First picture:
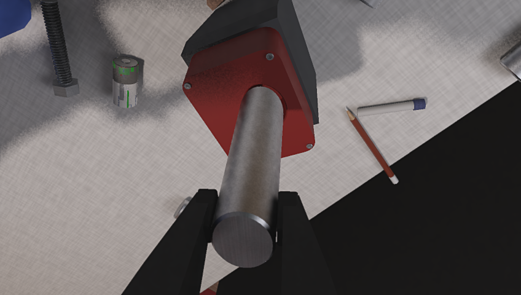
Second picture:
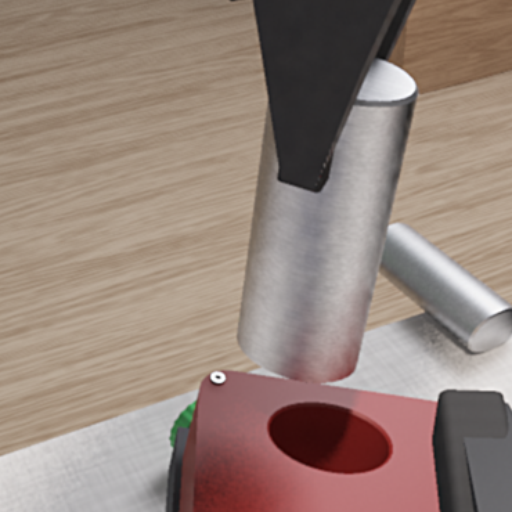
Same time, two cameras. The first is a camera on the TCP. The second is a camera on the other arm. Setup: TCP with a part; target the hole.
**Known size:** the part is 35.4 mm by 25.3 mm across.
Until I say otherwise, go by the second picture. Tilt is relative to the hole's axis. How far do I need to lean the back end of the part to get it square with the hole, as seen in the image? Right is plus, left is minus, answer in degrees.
5°
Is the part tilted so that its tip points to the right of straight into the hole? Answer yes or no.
yes
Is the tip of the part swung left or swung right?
It's swung right.
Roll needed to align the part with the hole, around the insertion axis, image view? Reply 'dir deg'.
ccw 21
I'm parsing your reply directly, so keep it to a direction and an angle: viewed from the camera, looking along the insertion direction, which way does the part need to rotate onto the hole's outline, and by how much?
counterclockwise 21°
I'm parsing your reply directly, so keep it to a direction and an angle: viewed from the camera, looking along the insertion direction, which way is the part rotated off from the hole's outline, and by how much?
clockwise 21°
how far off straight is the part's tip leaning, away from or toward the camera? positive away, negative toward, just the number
+2°
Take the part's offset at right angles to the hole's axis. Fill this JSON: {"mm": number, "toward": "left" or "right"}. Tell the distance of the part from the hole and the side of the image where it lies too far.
{"mm": 16.9, "toward": "left"}
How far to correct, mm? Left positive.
-16.9 mm
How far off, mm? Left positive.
16.9 mm
